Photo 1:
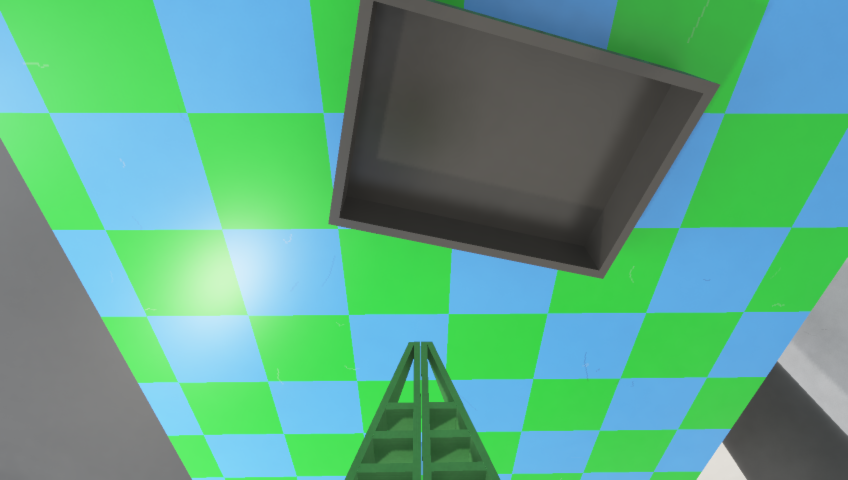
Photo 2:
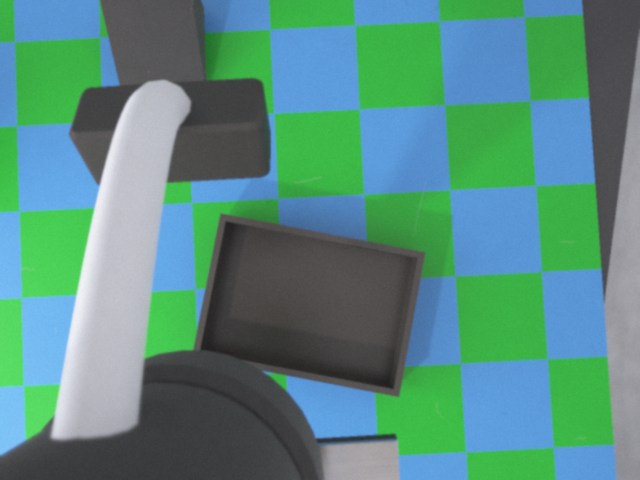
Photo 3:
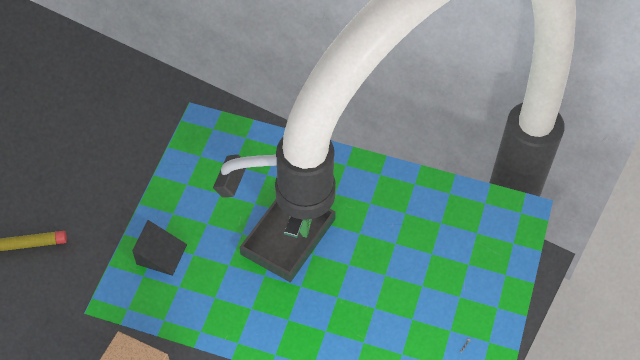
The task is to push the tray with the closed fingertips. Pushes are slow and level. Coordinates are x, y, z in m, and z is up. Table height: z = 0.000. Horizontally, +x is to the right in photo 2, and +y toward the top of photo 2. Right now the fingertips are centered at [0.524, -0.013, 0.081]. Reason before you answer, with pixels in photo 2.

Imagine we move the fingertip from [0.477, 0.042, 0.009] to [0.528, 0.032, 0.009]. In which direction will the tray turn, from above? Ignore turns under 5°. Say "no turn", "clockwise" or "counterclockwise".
Center of mass: [309, 302]
Path: [183, 278] to [265, 294]
The line of the push goes through the center of mass.
That leaves almost no lever to turn it.
Answer: no turn
